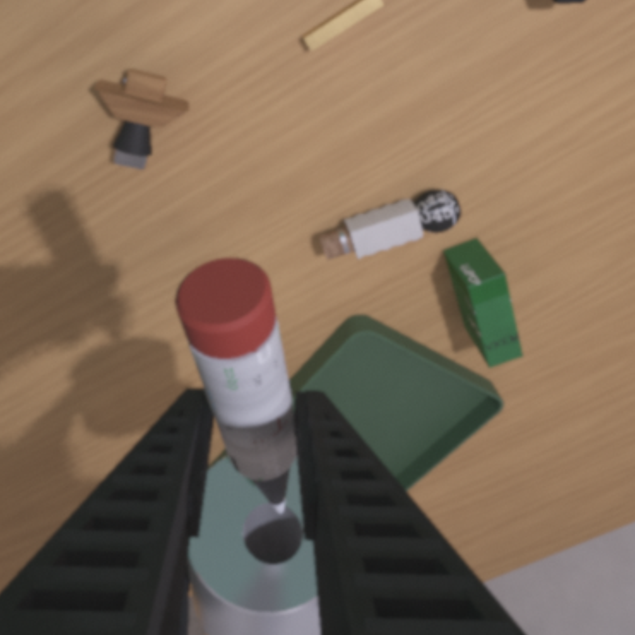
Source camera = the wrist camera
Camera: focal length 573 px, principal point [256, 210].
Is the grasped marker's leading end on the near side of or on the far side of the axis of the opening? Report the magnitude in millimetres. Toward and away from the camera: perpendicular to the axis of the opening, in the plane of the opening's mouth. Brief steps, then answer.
Leading end at [280, 510], opening at [272, 532]
Gap along the axis ≈ 10.8 mm
Pushed straight in, it lands at [279, 528]
Its miss has a component of 3.9 px to the far side
Scale that way ≈ 3.43 px/mm
Offset = 3.9 / 3.43 = 1.1 mm
Answer: far side, 1.1 mm
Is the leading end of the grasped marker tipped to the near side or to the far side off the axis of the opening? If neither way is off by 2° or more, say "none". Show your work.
Leading end at [280, 510]
50 mm back along its center line: [257, 422]
If it were straight, that would be at [286, 400]
The difference has a component of 22.1 px to the near side
At about 3.63 px/mm, that's 22.1 / 3.63 = 6.1 mm
Its back end leans asin(6.1 / 50) = 7° that way, so its leading end points to the far side
Answer: far side
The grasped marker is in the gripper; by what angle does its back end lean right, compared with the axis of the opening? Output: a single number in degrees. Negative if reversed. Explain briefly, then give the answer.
Leading end at [280, 510]
50 mm back along its center line: [257, 422]
If it were straight, that would be at [286, 400]
The difference has a component of 27.9 px left
At about 4.24 px/mm, that's 27.9 / 4.24 = 6.6 mm
Its back end leans asin(6.6 / 50) = 8° that way, so its leading end points right
Answer: -8
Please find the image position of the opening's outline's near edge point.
[270, 564]
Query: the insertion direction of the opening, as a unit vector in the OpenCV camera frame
[-0.01, 0.82, 0.57]
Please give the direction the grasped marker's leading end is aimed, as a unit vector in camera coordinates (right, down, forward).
[0.13, 0.75, 0.65]
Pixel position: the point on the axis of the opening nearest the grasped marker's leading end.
[273, 513]
